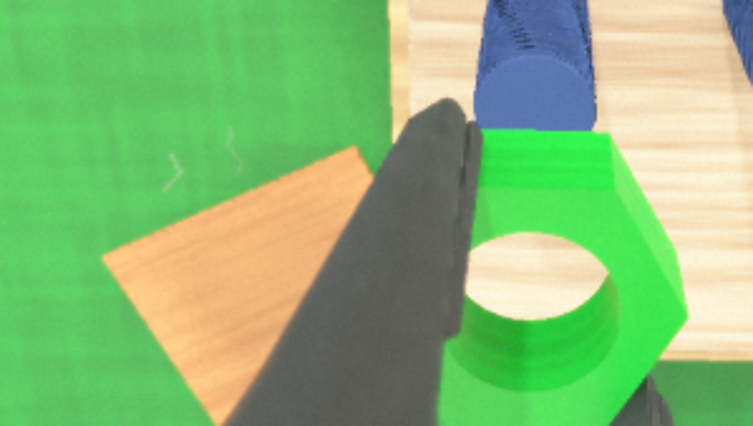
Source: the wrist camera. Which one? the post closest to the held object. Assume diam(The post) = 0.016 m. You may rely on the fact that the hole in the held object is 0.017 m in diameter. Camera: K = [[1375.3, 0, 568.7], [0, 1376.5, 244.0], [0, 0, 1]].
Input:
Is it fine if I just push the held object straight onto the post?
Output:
Yes. It's lined up and straight, so slide it straight on.
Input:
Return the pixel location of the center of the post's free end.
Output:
[534, 113]
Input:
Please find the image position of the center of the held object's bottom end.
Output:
[530, 247]
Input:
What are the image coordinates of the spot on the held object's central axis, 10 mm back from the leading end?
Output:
[529, 295]
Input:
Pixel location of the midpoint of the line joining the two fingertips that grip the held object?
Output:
[544, 268]
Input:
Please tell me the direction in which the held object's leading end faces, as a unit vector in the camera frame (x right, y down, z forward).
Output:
[-0.02, -0.46, 0.89]
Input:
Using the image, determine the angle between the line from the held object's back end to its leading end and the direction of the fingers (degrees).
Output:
1
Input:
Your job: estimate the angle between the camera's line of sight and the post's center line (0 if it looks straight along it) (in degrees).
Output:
21
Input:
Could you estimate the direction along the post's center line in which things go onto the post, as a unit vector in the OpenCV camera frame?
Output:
[-0.02, -0.45, 0.89]
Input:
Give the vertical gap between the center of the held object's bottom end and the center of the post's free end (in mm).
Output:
37.7
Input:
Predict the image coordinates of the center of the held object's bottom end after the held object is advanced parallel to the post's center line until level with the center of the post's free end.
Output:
[533, 111]
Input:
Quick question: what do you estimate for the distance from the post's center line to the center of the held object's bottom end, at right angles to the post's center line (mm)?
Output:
0.4
